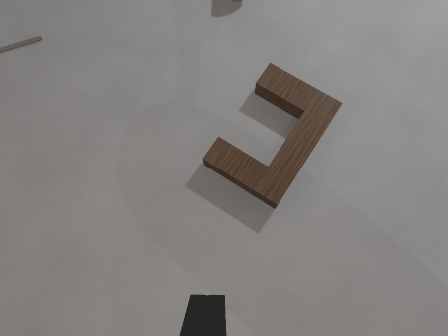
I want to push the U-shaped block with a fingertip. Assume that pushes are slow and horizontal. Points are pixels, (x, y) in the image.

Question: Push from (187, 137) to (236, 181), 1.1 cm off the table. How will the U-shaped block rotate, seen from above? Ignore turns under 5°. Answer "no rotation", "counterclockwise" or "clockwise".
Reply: counterclockwise
